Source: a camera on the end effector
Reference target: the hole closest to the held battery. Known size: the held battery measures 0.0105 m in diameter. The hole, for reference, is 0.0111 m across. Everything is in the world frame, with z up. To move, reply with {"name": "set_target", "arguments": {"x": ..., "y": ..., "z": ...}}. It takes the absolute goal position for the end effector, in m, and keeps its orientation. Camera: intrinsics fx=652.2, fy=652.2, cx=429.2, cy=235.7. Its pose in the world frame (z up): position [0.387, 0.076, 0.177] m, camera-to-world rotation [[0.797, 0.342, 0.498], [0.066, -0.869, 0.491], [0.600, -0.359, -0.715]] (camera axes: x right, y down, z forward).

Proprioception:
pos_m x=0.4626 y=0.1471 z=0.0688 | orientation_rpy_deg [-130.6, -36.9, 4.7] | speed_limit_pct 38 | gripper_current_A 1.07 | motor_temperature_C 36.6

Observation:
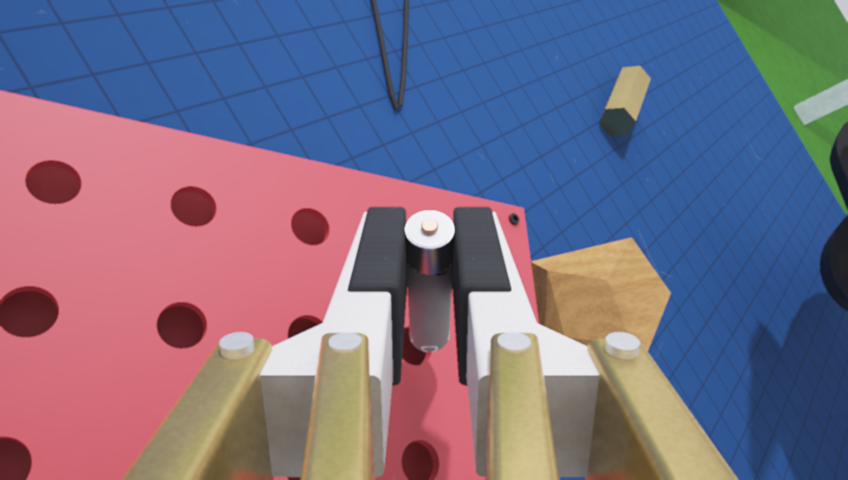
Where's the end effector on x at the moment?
0.4626

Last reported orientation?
[-130.6, -36.9, 4.7]

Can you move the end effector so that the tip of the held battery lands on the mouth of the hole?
{"name": "set_target", "arguments": {"x": 0.4645, "y": 0.1471, "z": 0.0594}}
